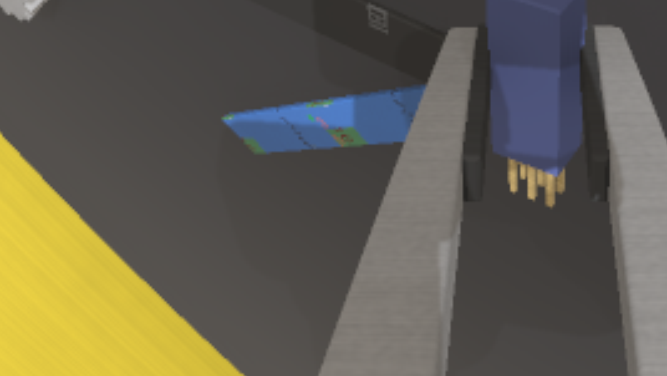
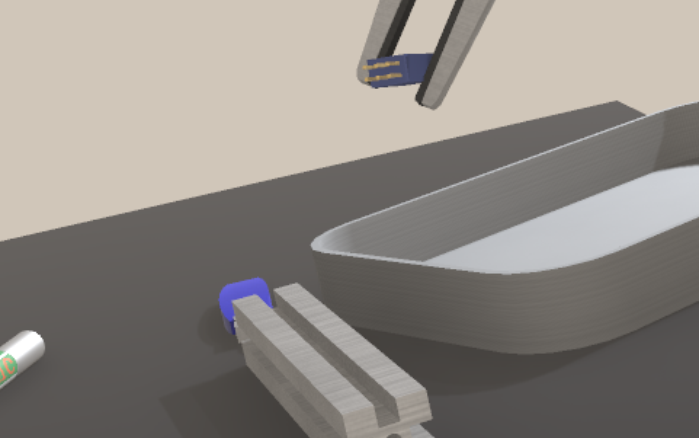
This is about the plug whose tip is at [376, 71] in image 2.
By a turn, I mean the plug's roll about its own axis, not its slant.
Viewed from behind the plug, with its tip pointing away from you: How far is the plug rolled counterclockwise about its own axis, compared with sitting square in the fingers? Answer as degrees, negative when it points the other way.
-28
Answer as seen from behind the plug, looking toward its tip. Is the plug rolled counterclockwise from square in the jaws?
no
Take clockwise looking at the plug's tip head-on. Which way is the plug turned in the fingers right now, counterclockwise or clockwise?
counterclockwise
